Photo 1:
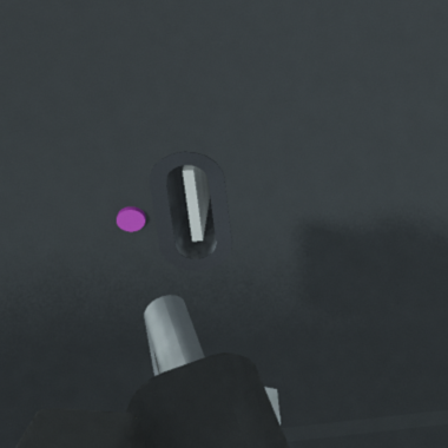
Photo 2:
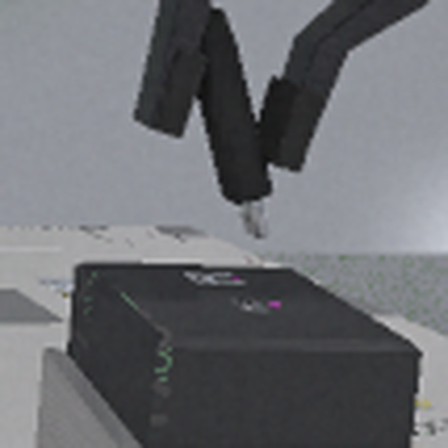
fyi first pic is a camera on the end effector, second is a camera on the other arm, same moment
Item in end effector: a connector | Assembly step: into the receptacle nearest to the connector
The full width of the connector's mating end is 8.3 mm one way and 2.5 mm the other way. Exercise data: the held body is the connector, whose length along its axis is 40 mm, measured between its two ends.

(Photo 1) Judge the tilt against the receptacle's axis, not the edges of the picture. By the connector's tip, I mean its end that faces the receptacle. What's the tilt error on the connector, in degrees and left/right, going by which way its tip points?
20° left
